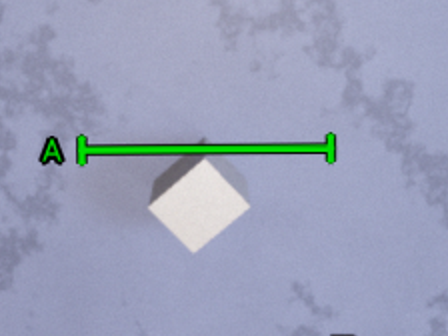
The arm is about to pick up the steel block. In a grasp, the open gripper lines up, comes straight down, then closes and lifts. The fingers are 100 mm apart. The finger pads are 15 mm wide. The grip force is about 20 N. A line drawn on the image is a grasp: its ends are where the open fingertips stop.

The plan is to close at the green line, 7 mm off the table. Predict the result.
It slips out as the fingers close.
